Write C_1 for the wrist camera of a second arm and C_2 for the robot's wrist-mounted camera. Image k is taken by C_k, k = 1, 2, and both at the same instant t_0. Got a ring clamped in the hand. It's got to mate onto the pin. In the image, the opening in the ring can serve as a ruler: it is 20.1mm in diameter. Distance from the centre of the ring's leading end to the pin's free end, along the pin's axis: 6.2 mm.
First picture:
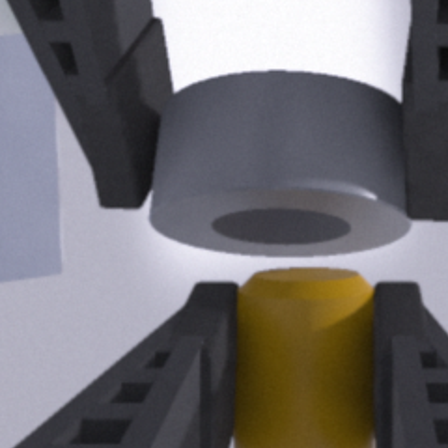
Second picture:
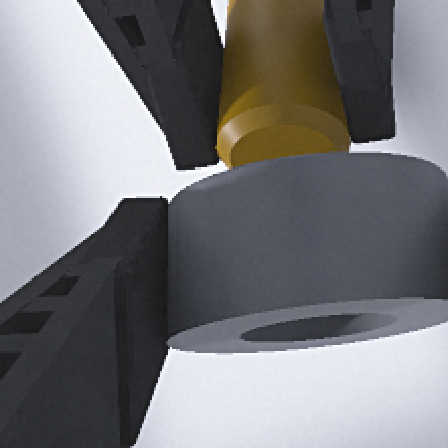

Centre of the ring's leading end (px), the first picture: (281, 227)
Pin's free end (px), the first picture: (306, 273)
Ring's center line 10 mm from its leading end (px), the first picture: (284, 160)
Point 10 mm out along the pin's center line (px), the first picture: (307, 200)
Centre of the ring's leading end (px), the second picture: (310, 195)
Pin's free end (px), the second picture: (283, 158)
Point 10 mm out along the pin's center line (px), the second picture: (282, 223)
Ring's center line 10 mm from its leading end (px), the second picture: (316, 274)
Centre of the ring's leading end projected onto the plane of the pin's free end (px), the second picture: (309, 155)
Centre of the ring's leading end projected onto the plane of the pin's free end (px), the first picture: (280, 273)
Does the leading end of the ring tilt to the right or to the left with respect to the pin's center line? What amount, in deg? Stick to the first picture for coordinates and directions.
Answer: 1° left
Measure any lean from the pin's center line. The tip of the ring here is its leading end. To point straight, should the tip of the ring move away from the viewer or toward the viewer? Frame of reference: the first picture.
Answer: away
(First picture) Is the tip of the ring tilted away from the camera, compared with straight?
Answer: No
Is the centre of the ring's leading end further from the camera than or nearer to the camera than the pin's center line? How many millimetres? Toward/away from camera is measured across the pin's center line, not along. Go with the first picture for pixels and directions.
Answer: 0.6 mm further
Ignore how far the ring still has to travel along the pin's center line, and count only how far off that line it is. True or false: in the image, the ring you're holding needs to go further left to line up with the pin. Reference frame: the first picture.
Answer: False
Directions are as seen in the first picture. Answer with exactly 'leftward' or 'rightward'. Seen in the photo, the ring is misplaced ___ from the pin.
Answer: leftward
